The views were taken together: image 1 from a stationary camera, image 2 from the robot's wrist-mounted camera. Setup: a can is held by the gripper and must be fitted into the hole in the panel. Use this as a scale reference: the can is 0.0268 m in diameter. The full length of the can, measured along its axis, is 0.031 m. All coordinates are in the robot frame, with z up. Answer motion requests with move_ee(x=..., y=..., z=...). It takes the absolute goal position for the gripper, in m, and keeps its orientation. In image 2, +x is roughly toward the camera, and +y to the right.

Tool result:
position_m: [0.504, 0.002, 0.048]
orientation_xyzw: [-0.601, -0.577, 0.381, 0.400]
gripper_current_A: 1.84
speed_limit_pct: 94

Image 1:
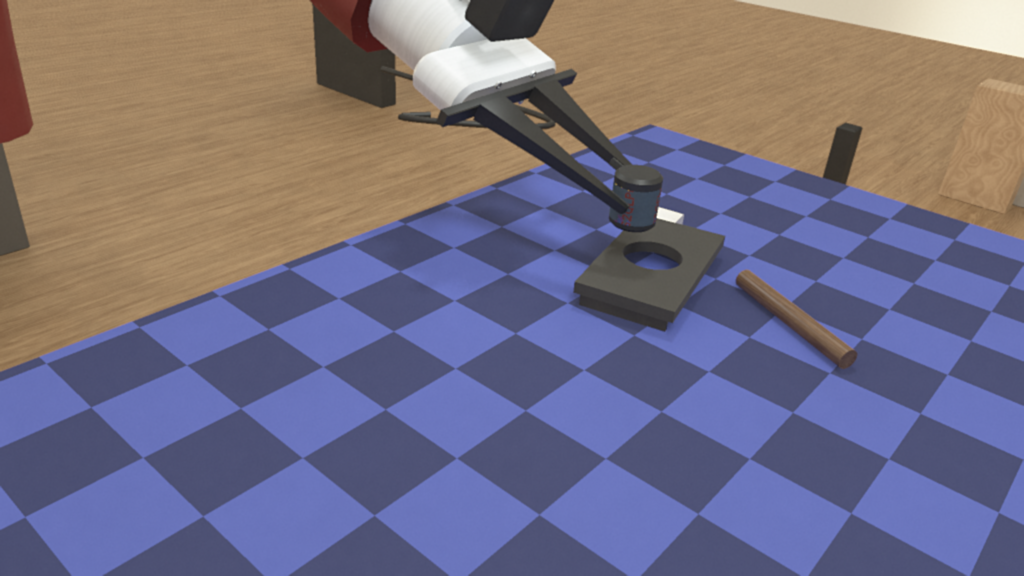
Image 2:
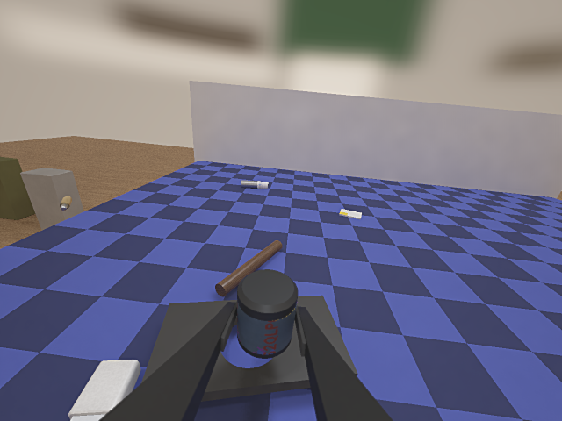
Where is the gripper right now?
[0.504, 0.002, 0.048]
